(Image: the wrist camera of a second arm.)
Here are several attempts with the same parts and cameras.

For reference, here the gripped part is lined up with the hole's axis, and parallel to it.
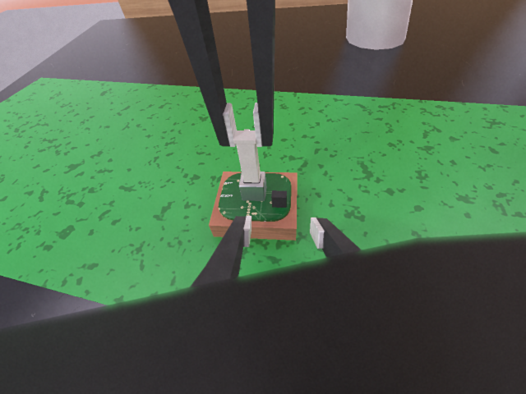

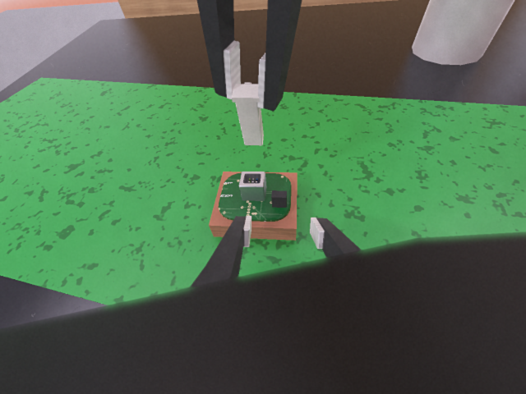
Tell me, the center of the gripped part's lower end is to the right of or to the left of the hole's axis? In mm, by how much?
3.7 mm right
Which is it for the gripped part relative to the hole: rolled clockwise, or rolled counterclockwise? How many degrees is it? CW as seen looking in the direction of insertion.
1 deg clockwise
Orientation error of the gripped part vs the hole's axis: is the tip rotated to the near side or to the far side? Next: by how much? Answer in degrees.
13 deg to the far side
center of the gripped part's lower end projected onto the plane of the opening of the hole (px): x=258, y=176
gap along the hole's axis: 24.3 mm

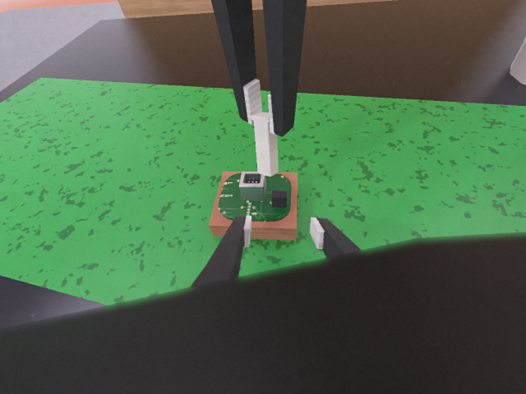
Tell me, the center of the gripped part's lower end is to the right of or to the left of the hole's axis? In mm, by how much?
8.4 mm right
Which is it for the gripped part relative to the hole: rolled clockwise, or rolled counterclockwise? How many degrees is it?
34 deg clockwise
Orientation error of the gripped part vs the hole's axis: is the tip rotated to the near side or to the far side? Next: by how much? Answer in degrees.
20 deg to the near side
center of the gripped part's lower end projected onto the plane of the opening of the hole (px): x=269, y=184
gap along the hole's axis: 8.6 mm

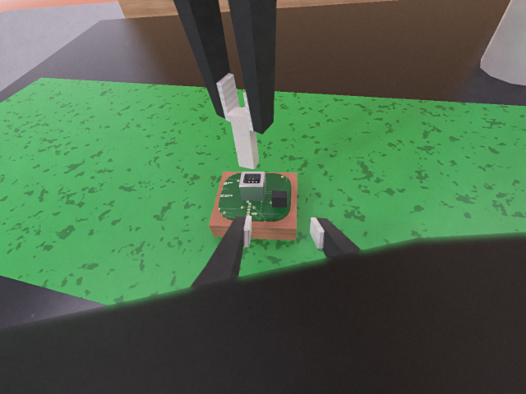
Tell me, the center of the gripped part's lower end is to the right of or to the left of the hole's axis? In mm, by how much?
0.4 mm left
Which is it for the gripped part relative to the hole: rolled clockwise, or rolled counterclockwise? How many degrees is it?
15 deg clockwise
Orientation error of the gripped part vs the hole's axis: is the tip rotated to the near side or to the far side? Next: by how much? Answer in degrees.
3 deg to the near side
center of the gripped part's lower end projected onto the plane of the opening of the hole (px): x=251, y=180
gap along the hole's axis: 12.0 mm

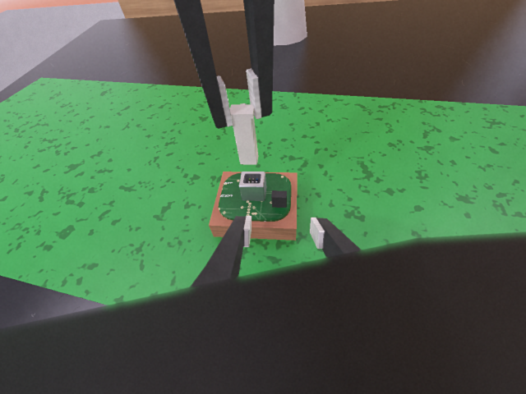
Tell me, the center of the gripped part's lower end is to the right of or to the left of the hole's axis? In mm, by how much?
0.0 mm
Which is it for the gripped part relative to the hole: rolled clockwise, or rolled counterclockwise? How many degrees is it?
0 deg
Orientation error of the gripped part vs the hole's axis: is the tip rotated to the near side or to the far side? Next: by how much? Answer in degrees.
0 deg
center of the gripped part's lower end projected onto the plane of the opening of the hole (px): x=252, y=178
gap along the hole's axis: 13.1 mm

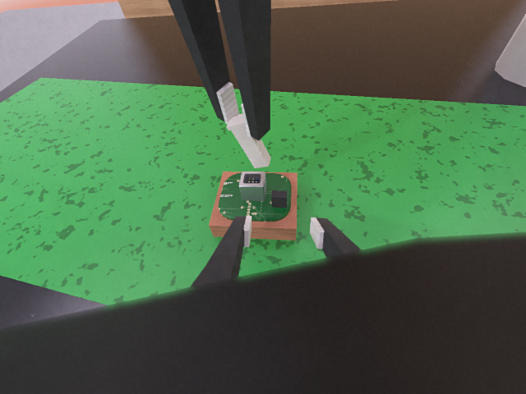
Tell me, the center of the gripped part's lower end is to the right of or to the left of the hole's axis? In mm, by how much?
6.7 mm right
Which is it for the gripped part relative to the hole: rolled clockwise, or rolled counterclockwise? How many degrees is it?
8 deg clockwise
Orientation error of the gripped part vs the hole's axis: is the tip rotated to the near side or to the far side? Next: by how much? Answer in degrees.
4 deg to the near side
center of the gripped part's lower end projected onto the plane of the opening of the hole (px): x=263, y=171
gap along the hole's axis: 6.4 mm

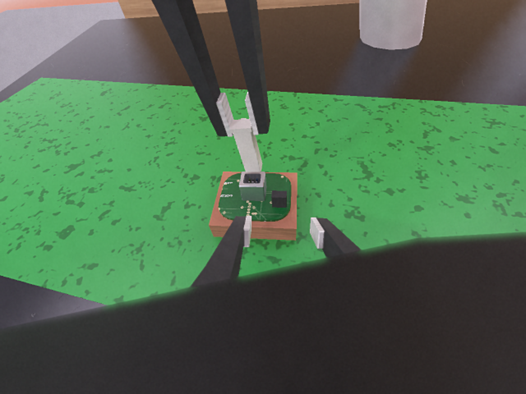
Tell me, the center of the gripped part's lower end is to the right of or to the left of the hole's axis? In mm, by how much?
1.9 mm right
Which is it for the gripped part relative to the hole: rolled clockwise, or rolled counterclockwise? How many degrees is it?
2 deg clockwise
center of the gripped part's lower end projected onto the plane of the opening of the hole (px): x=254, y=172
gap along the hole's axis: 3.3 mm

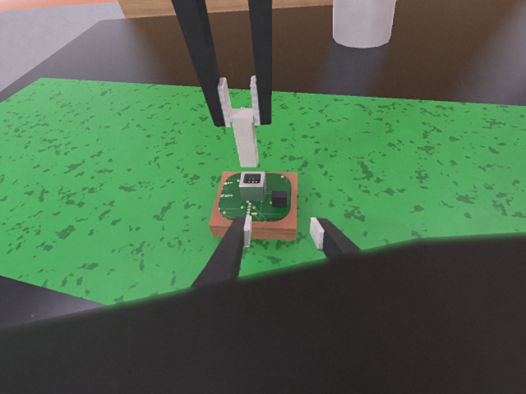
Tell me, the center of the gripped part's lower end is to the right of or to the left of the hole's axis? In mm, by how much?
0.0 mm
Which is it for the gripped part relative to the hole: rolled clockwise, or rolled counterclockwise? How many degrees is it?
0 deg
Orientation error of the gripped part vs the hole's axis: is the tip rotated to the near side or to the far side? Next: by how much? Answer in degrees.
0 deg
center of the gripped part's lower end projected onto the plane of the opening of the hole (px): x=252, y=178
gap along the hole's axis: 11.2 mm
